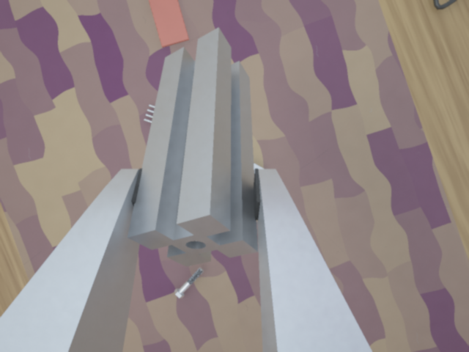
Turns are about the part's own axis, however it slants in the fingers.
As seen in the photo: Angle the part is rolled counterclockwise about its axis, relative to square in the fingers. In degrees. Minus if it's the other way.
29
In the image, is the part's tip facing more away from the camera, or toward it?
Away
